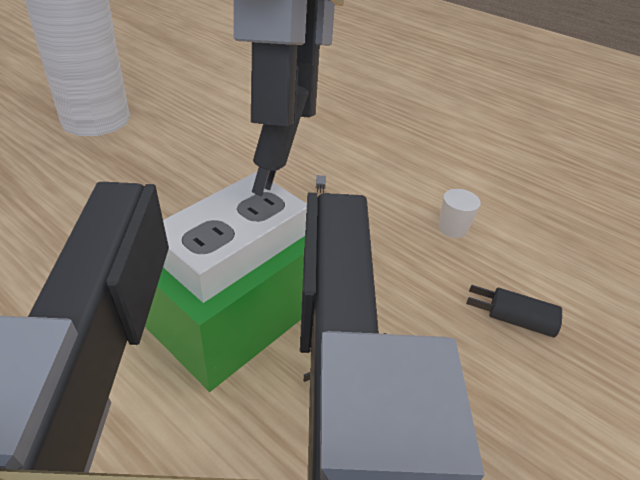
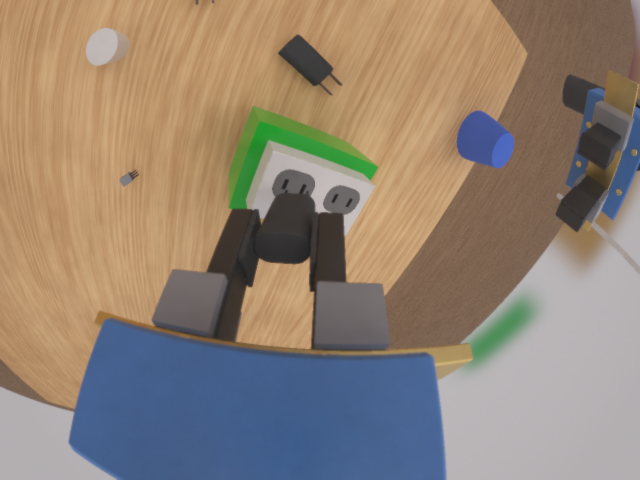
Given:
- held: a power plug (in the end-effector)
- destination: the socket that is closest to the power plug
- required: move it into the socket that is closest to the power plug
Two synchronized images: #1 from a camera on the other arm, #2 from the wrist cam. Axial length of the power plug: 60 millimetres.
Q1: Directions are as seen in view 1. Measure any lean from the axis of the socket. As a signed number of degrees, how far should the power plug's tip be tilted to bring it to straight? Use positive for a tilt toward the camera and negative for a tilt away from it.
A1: -15°
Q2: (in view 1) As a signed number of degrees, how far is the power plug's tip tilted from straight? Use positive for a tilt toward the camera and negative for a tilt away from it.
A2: +15°
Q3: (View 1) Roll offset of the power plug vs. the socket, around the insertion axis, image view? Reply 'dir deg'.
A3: ccw 23
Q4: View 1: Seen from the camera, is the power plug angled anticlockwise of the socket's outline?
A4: Yes
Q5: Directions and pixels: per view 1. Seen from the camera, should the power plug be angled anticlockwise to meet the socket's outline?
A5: No
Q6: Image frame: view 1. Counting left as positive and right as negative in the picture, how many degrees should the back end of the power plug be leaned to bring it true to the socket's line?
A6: 16°
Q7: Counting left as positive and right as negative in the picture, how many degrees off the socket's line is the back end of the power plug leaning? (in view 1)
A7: -16°
